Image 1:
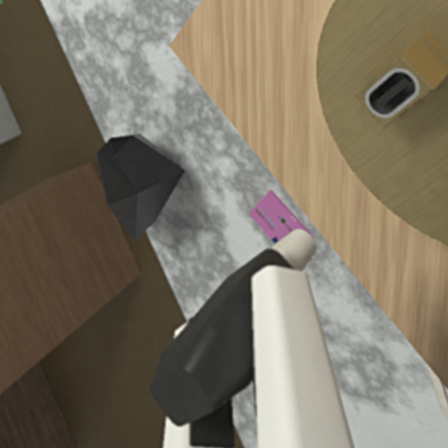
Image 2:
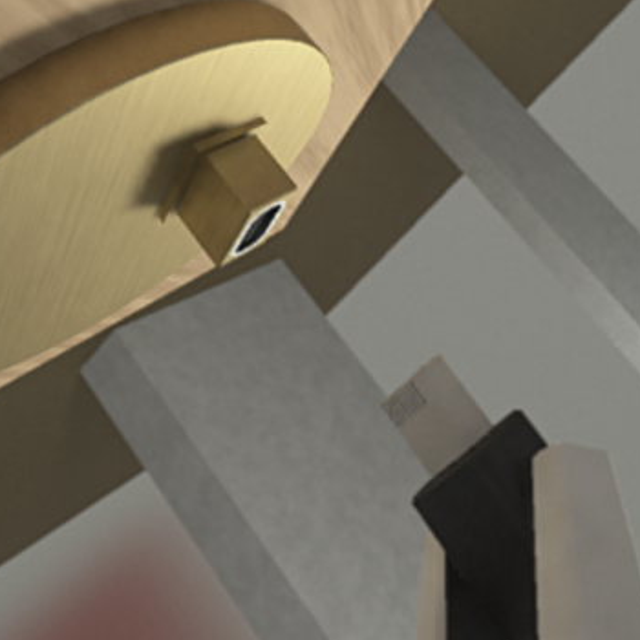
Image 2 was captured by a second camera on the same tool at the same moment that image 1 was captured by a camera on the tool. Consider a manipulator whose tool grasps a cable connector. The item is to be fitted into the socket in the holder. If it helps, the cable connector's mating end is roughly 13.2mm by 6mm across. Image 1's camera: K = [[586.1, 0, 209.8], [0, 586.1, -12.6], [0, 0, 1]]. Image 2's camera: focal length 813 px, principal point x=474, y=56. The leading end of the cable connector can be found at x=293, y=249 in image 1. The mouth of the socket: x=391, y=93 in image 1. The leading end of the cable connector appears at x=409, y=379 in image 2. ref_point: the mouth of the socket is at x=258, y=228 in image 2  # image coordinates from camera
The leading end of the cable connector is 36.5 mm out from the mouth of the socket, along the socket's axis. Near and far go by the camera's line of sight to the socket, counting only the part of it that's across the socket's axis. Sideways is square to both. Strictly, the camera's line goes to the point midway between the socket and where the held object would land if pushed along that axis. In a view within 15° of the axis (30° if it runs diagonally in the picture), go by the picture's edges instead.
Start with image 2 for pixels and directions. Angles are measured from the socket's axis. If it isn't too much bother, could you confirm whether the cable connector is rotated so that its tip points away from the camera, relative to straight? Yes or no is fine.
Yes
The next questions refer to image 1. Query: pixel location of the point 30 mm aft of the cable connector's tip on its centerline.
x=212, y=356
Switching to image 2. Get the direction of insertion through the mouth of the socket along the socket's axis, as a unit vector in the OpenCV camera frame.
[-0.66, -0.71, 0.25]
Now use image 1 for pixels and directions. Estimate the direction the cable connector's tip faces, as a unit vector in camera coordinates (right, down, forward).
[0.57, -0.26, 0.78]
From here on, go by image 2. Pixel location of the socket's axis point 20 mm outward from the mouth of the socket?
x=328, y=319
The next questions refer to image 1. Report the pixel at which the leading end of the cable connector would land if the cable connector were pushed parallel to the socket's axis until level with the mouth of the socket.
x=364, y=169
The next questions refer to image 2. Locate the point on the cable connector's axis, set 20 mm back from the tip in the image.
x=502, y=507
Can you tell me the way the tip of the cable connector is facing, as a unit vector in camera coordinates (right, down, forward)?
[-0.63, -0.72, 0.29]
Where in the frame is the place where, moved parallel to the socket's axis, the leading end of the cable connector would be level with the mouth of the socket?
x=252, y=181
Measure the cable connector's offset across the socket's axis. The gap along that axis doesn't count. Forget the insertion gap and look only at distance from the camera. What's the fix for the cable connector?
Move it away from the camera.
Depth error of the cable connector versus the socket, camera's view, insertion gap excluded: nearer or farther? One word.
nearer
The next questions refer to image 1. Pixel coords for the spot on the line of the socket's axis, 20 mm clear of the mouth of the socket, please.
x=357, y=127
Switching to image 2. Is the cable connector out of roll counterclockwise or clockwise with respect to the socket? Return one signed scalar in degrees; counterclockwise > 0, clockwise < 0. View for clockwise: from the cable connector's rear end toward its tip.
0
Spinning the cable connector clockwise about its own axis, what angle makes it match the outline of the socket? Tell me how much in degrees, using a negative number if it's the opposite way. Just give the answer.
0
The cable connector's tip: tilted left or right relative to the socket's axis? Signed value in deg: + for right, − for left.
3
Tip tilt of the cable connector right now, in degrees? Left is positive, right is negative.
-3°
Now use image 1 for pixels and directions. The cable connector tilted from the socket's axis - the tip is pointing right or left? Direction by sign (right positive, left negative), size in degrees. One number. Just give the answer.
-3
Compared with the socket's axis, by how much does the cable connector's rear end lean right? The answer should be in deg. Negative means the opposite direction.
3
